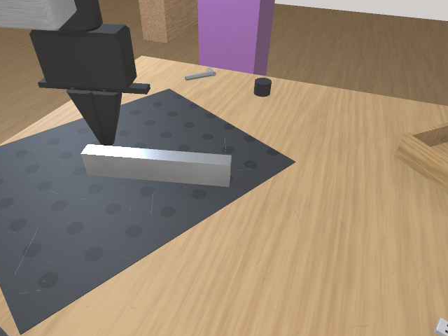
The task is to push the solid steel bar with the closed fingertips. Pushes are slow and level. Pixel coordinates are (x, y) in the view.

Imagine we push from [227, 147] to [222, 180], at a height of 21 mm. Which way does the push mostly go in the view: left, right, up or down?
down

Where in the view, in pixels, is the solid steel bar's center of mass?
[157, 165]

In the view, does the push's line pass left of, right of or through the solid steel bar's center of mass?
Right of it

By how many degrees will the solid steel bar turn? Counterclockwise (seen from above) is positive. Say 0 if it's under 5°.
-22
